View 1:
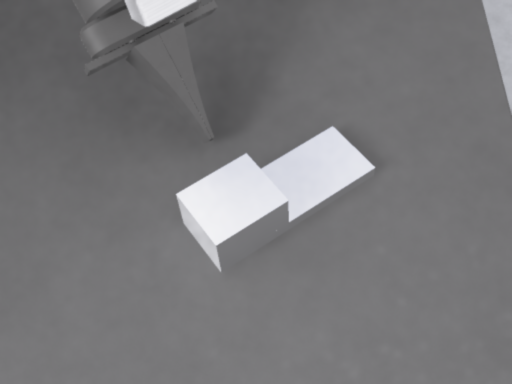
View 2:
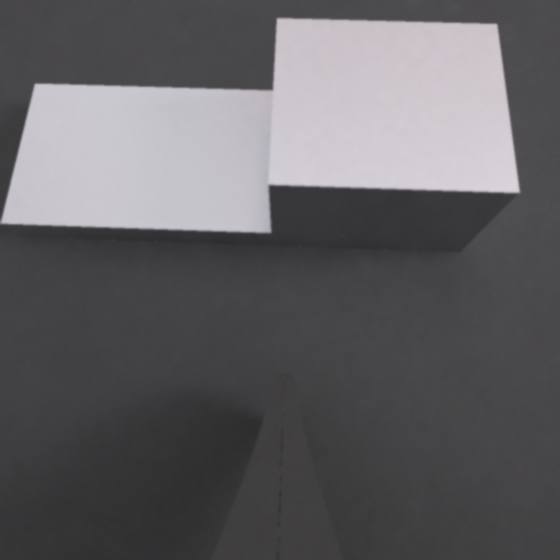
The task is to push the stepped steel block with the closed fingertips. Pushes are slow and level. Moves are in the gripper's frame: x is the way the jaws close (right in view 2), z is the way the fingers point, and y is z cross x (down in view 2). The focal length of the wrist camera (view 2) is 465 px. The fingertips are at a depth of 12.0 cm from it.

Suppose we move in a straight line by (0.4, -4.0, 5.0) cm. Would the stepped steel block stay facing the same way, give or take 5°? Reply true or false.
true

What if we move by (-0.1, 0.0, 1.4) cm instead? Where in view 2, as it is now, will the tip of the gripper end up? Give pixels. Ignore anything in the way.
(279, 358)
